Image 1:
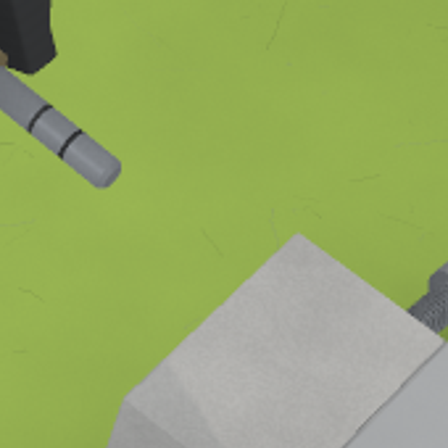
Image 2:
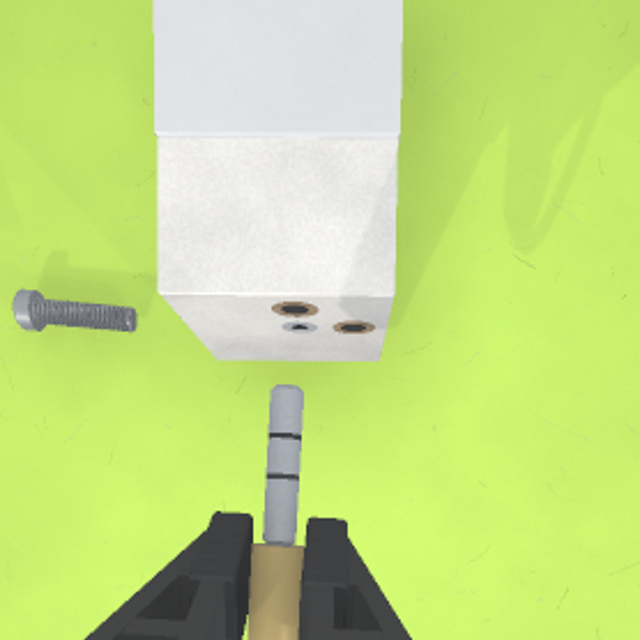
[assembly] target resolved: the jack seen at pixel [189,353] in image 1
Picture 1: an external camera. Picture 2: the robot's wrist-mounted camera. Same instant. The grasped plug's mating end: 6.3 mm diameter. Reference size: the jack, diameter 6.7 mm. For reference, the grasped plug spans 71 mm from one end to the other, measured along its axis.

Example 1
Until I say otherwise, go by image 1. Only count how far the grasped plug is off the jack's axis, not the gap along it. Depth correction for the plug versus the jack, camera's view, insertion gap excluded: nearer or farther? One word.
farther
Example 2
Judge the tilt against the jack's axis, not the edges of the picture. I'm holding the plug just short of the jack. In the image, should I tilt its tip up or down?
Up
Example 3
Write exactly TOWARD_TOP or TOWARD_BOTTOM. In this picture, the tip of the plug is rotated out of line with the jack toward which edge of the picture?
TOWARD_BOTTOM
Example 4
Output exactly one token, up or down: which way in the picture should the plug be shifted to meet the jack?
down
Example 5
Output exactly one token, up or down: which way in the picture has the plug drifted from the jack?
up
